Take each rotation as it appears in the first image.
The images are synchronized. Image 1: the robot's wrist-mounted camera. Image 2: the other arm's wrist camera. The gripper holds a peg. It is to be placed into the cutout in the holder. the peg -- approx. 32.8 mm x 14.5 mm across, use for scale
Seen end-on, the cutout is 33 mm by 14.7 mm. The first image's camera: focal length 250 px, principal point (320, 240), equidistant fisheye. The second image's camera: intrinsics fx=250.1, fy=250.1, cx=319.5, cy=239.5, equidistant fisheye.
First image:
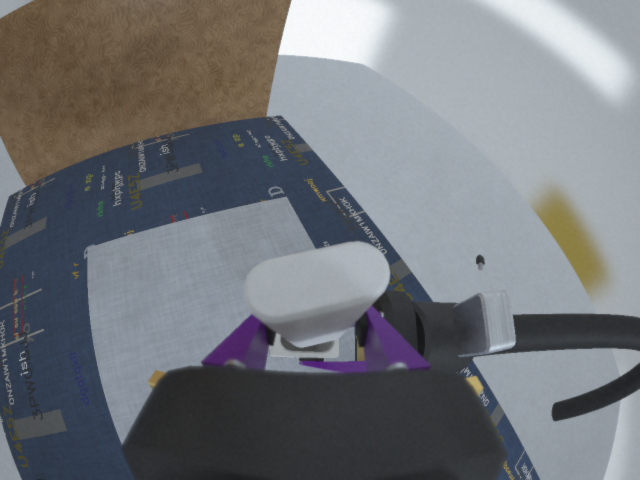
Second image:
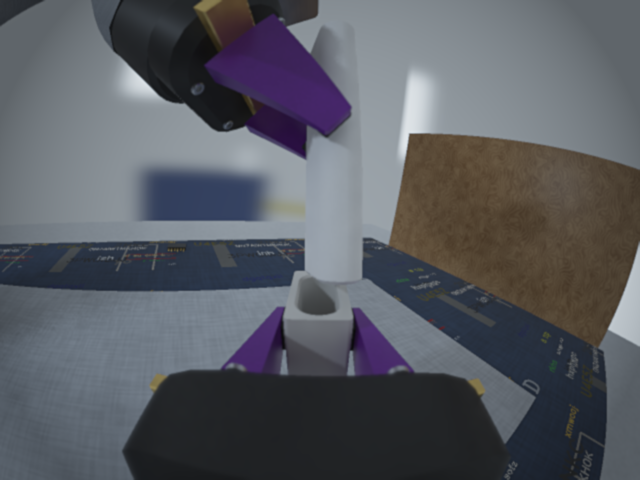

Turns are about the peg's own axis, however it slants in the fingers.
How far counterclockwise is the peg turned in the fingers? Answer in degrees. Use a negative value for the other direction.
+15
